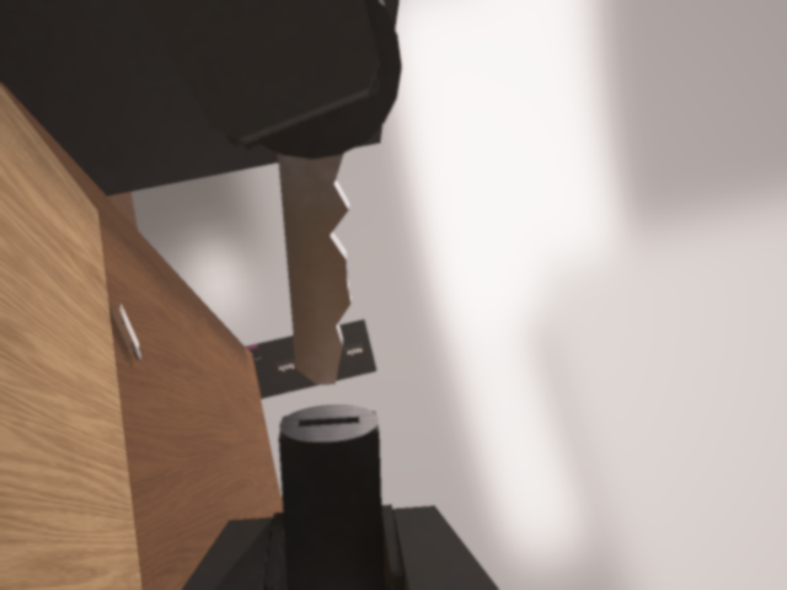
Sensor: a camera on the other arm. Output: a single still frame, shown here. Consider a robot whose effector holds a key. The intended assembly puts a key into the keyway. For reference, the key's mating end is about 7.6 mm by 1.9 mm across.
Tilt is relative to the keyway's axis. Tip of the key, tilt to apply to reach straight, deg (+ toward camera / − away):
20°
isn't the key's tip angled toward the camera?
no
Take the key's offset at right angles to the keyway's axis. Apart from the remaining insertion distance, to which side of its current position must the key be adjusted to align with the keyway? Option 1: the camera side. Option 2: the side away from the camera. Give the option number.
2
